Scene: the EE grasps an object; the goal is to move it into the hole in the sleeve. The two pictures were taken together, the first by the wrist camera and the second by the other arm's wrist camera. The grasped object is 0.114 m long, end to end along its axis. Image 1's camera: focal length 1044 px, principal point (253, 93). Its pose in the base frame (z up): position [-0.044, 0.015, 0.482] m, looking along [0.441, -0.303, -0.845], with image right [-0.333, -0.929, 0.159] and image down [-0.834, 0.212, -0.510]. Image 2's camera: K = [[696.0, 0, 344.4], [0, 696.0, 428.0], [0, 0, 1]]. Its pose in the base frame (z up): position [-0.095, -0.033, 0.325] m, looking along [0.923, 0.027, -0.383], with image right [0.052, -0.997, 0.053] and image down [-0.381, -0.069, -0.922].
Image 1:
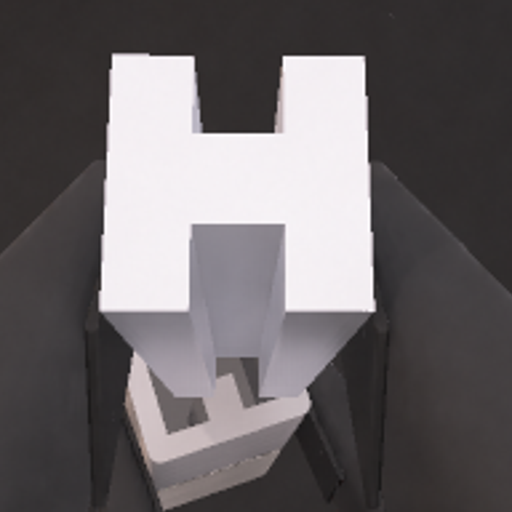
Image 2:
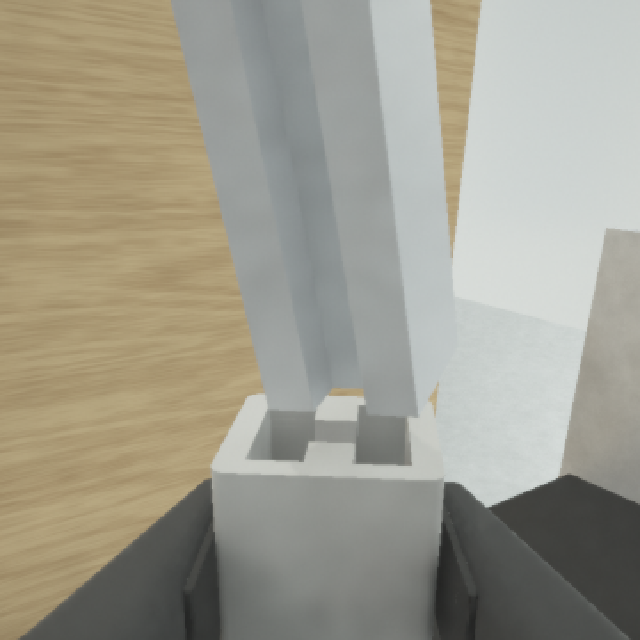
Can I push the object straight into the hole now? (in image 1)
Not yet. Tilt the object's rear end 3° right and 12° away from the camera, pivoting on its tip. Roll it 19° counterclockwise, as seen from its rear end. Move the object 0.41 cm left and 0.28 cm toward the camera. Then push it straight in.
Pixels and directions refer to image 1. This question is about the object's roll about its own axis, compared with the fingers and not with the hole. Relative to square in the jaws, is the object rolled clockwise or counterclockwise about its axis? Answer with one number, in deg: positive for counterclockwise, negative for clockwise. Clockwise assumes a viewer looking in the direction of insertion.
0
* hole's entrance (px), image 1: (207, 356)
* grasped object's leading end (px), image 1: (237, 335)
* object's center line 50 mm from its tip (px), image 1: (237, 293)
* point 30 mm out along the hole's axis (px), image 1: (222, 305)
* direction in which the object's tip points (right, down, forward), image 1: [-0.02, 0.34, 0.94]
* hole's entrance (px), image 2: (333, 430)
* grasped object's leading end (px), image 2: (367, 376)
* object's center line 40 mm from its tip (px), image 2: (322, 85)
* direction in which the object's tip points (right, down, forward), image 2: [0.15, 0.86, 0.49]
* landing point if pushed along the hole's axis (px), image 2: (365, 432)
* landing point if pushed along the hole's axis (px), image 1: (232, 349)
